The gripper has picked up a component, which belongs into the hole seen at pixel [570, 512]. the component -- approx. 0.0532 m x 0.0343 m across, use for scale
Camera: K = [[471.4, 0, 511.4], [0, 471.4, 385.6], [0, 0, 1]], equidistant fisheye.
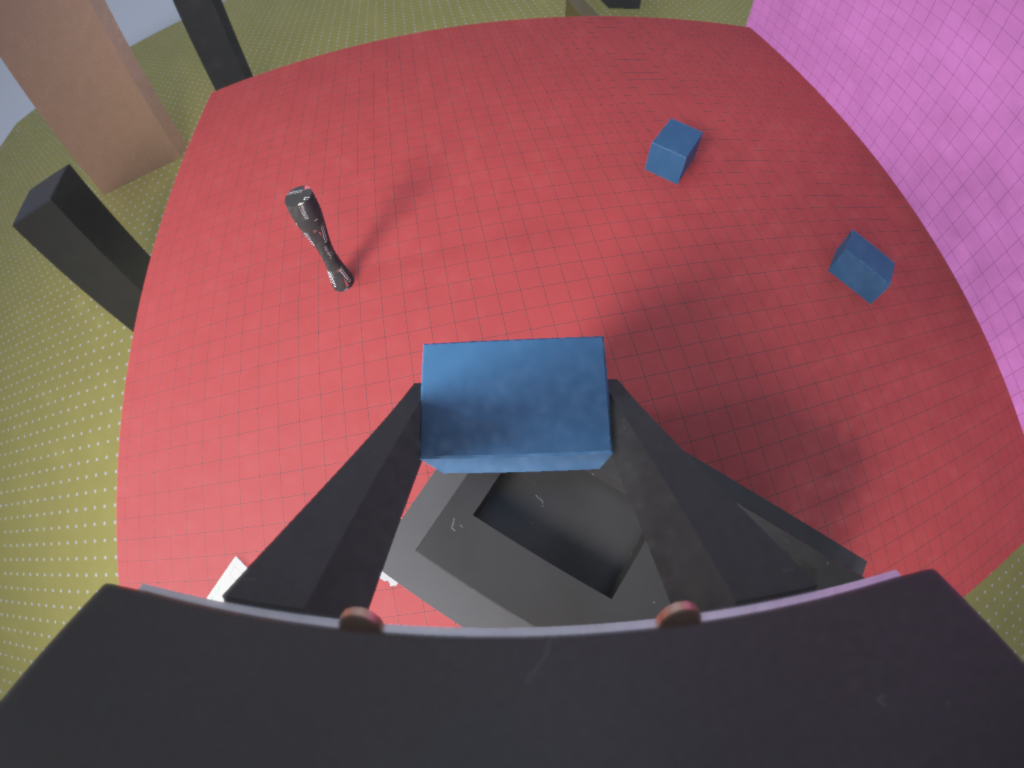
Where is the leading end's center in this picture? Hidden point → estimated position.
[519, 423]
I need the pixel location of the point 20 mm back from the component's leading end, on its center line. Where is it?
[516, 408]
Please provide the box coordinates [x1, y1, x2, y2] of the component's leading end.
[446, 375, 596, 471]
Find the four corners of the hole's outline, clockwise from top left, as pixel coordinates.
[530, 428], [663, 506], [611, 599], [472, 515]
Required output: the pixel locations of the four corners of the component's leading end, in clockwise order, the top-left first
[447, 380], [591, 375], [596, 467], [446, 471]
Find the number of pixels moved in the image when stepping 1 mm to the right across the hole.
2.8
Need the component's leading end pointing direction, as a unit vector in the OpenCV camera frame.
[0.07, 0.30, 0.95]
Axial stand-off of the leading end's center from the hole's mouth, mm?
Unclear when looking along the axis: roughly 0 to 15 mm. A look from the side would help.
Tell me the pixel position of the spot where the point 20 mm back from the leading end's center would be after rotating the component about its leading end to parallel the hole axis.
[520, 403]
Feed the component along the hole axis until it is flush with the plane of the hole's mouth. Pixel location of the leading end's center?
[519, 430]
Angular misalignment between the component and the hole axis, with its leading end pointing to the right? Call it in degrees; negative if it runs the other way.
3
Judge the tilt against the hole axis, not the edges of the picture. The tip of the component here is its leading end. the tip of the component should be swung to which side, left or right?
left
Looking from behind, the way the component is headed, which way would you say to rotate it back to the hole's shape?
Clockwise.
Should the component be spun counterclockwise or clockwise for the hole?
Clockwise
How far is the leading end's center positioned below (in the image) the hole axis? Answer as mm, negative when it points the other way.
-30.3
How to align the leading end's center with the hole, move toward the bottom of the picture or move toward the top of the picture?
down
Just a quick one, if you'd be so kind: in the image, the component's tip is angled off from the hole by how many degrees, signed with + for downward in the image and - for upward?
-5°
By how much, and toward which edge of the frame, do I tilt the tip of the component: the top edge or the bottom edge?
5° toward the bottom edge
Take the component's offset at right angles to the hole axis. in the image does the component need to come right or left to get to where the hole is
right
